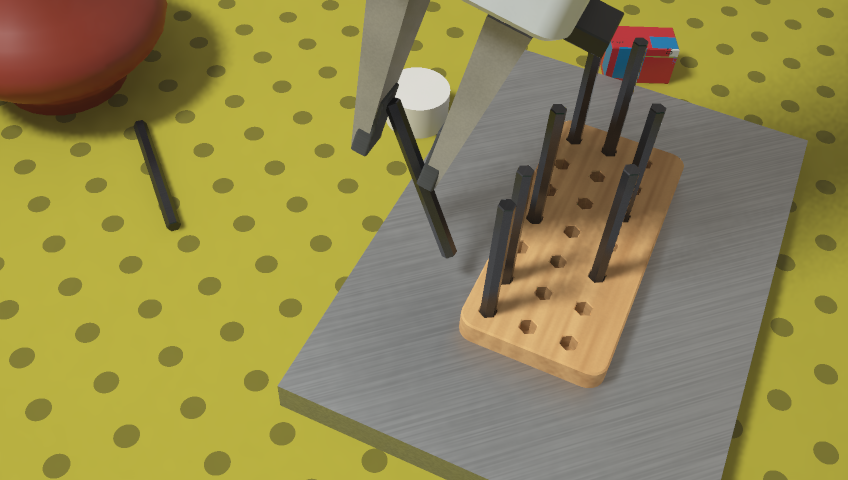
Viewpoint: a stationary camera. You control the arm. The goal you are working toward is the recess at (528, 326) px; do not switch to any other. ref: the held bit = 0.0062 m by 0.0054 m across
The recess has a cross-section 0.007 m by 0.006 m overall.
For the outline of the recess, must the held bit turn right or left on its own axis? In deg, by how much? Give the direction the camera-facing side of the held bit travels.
Left, 1°

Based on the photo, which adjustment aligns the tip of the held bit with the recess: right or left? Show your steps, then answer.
Tip at (449, 254), recess at (528, 326)
Gap along the axis ≈ 3.9 mm
Pushed straight in, it lands at (449, 260)
Its miss has a component of 89.3 px left
Scale that way ≈ 2.65 px/mm
Offset = 89.3 / 2.65 = 33.7 mm
Answer: Right

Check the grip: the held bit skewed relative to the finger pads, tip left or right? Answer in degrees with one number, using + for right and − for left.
39

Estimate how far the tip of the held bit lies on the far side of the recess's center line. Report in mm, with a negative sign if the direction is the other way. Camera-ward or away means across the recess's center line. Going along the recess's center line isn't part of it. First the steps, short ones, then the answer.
Tip at (449, 254), recess at (528, 326)
Gap along the axis ≈ 3.9 mm
Pushed straight in, it lands at (449, 260)
Its miss has a component of 50.5 px away from the camera
Scale that way ≈ 2.12 px/mm
Offset = 50.5 / 2.12 = 23.8 mm
Answer: 23.8

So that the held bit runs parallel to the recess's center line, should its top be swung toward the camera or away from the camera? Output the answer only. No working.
Toward

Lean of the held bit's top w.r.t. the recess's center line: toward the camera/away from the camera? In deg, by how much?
Away, 15°

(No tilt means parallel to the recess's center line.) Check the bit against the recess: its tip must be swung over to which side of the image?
Left

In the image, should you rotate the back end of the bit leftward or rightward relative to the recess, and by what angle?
Rightward, 24°
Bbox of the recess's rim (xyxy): [519, 319, 537, 333]
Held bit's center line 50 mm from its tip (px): (407, 142)
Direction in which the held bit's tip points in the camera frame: [0.32, 0.81, 0.50]
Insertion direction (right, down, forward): [-0.05, 0.63, 0.77]
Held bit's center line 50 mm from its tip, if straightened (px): (460, 163)
